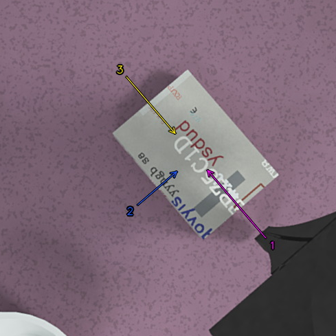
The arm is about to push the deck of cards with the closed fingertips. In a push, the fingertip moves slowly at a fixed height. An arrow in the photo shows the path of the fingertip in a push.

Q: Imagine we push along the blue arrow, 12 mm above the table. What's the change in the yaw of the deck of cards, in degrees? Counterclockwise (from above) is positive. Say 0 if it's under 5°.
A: 0
